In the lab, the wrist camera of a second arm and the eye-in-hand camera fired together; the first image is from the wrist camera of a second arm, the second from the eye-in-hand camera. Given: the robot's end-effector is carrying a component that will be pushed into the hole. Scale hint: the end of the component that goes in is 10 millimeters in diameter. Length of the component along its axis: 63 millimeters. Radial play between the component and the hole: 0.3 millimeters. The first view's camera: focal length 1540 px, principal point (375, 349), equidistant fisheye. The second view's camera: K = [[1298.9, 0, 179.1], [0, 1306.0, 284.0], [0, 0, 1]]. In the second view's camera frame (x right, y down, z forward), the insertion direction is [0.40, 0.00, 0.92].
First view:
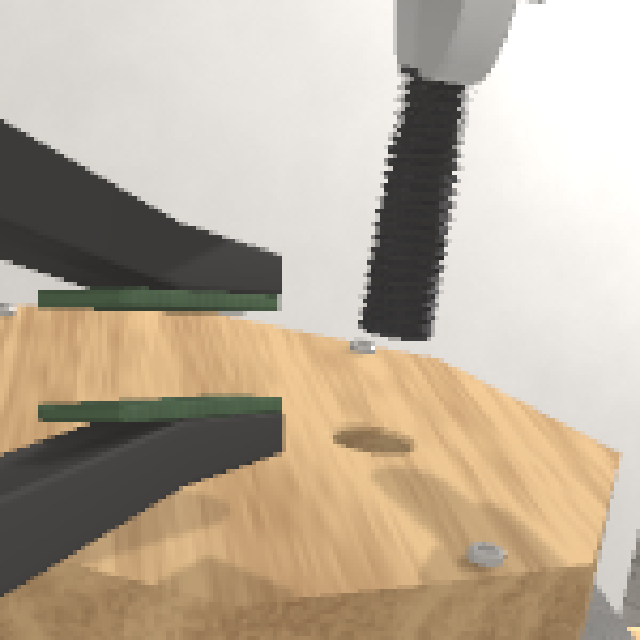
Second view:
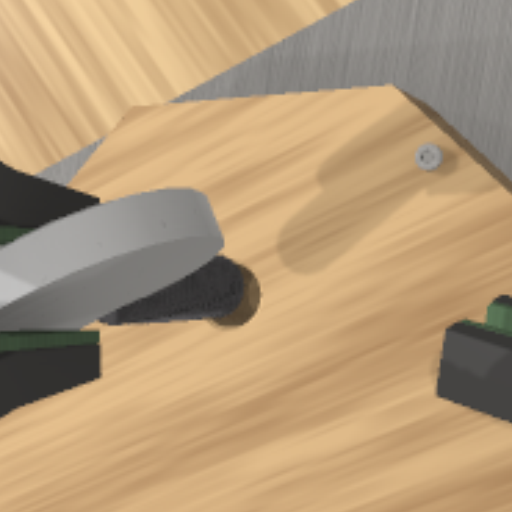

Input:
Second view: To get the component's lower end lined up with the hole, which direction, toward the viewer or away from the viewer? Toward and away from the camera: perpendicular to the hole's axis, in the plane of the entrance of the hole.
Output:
away

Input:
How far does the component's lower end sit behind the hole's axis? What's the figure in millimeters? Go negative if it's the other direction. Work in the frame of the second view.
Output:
-4.1

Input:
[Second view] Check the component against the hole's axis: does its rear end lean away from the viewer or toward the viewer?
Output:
away

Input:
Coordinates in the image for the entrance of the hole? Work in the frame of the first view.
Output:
(372, 439)

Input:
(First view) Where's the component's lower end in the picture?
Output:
(394, 332)

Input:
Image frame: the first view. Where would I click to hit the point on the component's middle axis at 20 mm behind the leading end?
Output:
(420, 176)

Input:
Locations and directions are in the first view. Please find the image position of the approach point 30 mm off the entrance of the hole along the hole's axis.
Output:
(407, 216)

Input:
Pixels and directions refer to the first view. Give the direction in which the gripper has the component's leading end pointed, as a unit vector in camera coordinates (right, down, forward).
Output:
[-0.16, 0.97, 0.20]

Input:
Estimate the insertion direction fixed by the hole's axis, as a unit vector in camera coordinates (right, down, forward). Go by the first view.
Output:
[-0.15, 0.96, 0.25]

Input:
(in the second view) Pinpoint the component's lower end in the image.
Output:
(215, 286)

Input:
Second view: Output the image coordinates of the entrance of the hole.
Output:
(229, 295)

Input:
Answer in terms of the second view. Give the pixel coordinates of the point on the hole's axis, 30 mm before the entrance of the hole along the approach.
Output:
(152, 297)

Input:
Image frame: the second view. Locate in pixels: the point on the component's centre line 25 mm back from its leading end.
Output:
(139, 287)

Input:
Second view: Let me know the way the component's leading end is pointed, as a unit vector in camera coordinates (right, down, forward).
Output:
[0.44, 0.00, 0.90]

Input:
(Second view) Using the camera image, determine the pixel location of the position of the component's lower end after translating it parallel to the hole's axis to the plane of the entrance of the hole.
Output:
(252, 285)

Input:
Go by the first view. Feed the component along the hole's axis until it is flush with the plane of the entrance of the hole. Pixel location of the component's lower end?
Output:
(376, 450)
